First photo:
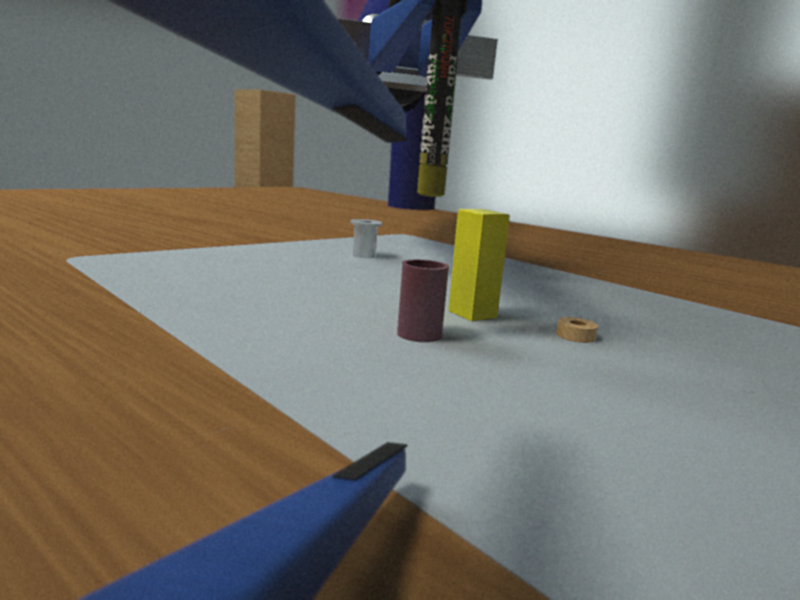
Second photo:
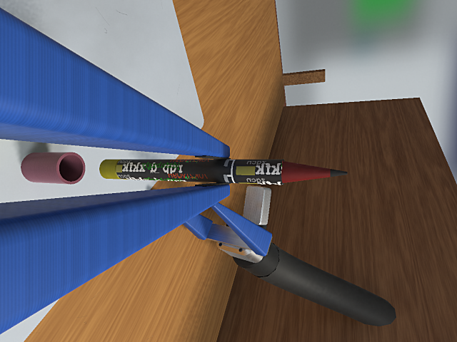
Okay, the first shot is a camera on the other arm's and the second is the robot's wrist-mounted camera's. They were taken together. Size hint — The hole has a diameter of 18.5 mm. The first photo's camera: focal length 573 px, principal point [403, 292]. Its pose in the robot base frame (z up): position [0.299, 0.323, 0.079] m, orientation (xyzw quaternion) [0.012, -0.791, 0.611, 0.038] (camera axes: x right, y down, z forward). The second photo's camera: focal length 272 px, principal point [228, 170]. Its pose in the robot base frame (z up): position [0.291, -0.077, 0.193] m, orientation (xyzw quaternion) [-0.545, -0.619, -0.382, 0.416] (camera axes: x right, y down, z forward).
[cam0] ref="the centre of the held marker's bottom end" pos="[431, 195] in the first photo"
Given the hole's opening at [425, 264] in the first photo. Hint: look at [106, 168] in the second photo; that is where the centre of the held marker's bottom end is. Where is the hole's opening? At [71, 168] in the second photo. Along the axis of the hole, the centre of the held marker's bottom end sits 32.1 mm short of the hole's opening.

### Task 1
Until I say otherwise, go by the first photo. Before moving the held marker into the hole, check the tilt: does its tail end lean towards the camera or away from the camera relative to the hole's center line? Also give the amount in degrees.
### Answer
0 degrees
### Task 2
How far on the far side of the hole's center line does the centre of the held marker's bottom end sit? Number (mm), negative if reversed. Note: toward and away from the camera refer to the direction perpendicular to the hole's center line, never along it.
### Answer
+1.3
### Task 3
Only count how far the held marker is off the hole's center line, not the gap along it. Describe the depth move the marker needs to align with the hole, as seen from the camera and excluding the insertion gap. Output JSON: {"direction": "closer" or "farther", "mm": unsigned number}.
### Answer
{"direction": "closer", "mm": 1.3}
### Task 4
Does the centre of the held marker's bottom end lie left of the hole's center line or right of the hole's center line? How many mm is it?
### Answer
0.2 mm left
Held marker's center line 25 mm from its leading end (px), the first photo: [435, 139]
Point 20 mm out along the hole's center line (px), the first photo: [429, 221]
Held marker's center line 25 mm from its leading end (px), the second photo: [137, 169]
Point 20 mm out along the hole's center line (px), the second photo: [93, 168]
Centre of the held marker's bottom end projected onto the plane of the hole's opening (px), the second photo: [70, 168]
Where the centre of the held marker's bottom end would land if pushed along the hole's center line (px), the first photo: [425, 263]
